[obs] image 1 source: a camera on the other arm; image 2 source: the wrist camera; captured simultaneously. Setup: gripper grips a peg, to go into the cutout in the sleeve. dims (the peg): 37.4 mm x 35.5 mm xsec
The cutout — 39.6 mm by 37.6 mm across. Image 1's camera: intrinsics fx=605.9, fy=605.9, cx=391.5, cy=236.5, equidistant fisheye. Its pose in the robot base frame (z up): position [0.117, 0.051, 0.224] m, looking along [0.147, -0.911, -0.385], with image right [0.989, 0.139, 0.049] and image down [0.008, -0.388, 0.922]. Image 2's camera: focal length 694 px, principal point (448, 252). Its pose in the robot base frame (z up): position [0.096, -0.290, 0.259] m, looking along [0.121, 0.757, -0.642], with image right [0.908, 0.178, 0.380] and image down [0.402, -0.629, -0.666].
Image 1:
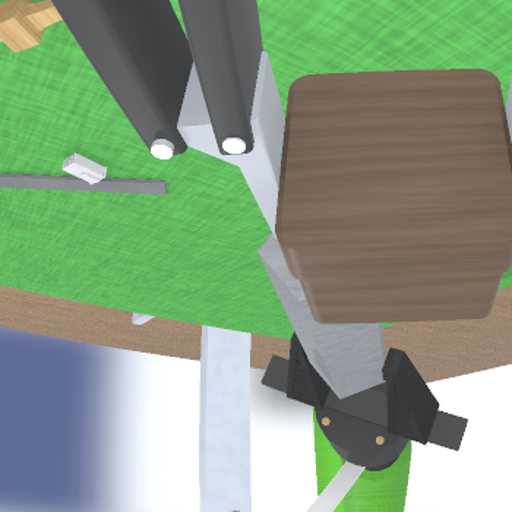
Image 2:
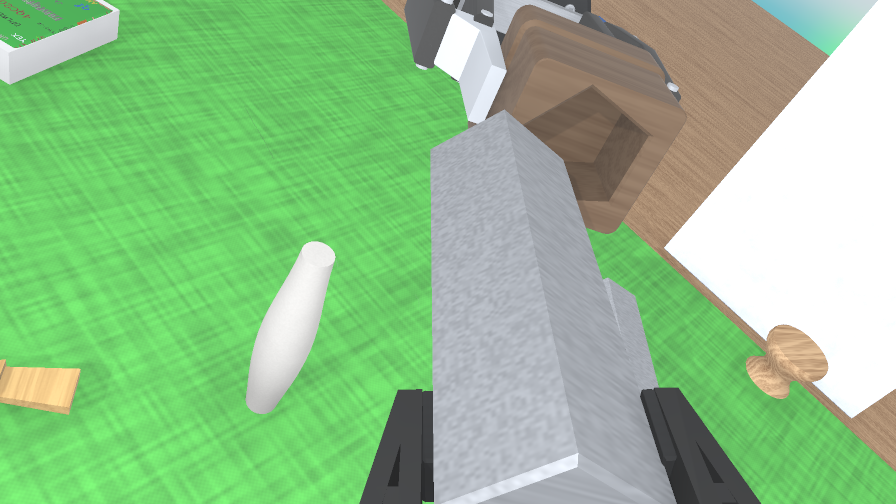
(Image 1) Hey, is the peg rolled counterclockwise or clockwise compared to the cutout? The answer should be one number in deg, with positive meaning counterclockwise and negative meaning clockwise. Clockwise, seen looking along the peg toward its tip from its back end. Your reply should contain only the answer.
-3

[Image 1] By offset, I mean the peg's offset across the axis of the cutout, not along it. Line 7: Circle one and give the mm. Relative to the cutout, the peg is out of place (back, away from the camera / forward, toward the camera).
Back, away from the camera, 12.0 mm

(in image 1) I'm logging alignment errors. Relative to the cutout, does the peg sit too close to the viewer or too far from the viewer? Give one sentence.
It sits too far from the viewer.
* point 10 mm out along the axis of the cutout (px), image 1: (400, 263)
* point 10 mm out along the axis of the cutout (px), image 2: (585, 170)
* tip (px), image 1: (317, 243)
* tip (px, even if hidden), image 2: (493, 171)
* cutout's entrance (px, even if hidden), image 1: (399, 246)
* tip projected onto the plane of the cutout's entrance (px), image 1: (312, 223)
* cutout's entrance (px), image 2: (579, 154)
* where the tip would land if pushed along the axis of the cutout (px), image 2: (491, 151)
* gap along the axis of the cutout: 11.9 mm
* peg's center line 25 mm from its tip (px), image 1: (327, 279)
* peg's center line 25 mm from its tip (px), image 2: (501, 219)
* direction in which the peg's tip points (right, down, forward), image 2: [-0.03, -0.59, 0.81]
